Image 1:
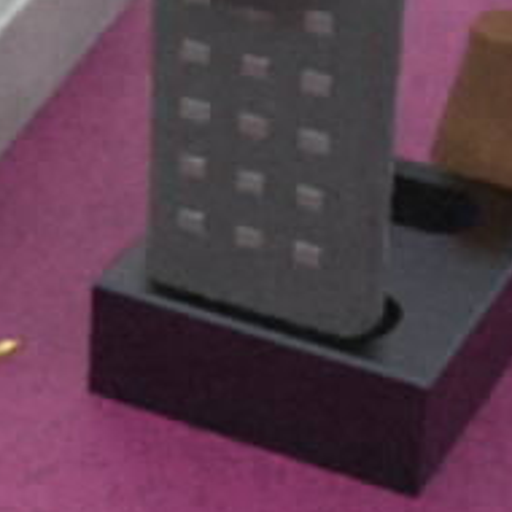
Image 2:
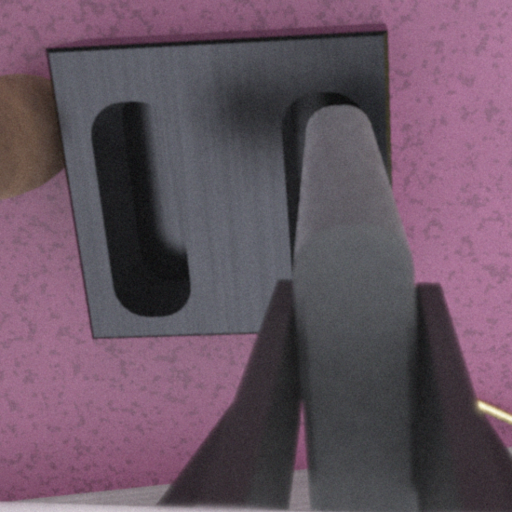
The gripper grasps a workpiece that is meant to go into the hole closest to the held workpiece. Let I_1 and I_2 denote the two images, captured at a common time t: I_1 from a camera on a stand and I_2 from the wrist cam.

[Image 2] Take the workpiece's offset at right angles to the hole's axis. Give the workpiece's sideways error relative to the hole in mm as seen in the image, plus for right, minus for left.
+3 mm
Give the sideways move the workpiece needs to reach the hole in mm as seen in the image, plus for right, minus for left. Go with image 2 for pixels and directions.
-3 mm
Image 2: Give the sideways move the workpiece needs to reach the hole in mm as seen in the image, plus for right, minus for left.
-3 mm
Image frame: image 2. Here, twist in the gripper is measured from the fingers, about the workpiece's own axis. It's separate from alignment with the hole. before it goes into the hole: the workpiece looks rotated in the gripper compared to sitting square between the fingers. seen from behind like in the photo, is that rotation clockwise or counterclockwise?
counterclockwise
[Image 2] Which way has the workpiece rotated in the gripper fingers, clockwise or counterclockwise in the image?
Counterclockwise
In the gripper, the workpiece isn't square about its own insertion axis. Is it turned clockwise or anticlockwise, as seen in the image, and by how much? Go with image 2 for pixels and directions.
anticlockwise, 4°
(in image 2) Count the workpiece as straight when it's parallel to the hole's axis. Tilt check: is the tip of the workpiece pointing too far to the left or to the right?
left
